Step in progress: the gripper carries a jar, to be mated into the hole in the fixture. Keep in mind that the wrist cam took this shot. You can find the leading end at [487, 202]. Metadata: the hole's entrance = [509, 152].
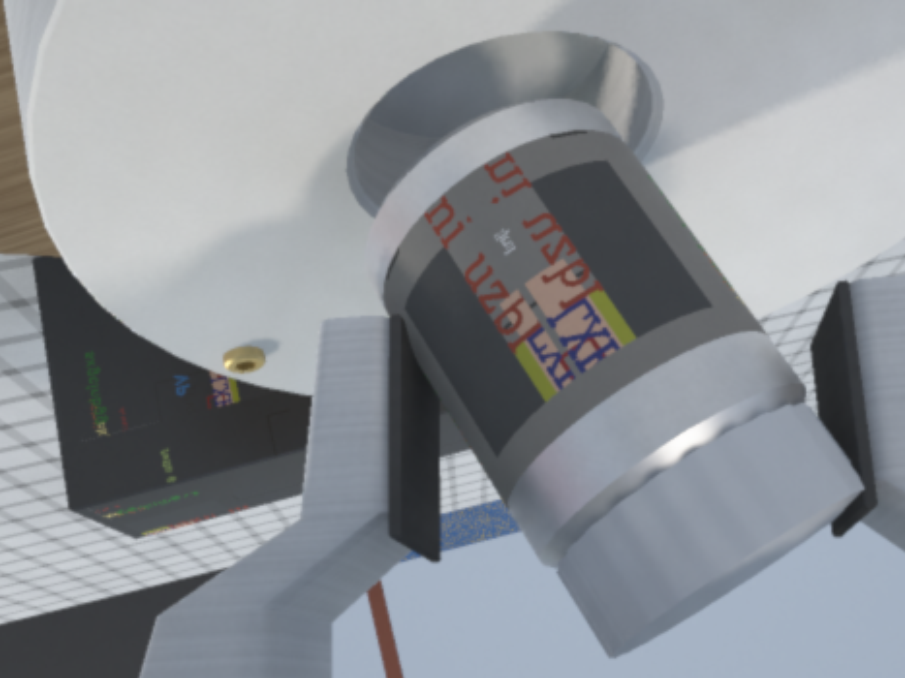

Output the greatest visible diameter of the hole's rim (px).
306 px
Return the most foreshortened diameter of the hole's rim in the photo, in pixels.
184 px
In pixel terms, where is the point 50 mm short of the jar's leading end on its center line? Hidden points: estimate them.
[692, 506]
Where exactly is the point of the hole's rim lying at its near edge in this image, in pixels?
[482, 49]
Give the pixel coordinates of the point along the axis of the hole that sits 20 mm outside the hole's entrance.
[548, 279]
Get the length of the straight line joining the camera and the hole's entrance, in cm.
13.5 cm
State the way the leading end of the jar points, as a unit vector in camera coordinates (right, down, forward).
[-0.53, -0.81, 0.24]
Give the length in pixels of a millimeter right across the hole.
7.3
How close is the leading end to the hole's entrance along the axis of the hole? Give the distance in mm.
7 mm
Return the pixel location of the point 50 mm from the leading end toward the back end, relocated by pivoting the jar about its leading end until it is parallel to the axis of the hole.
[591, 553]
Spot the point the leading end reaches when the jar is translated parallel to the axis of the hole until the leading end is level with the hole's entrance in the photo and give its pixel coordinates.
[475, 160]
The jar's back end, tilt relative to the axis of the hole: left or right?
Right
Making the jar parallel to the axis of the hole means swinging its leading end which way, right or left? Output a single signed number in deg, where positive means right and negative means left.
16
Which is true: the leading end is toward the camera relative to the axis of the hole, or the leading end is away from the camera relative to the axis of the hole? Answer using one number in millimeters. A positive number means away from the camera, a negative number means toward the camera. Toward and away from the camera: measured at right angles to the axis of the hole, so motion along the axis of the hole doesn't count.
0
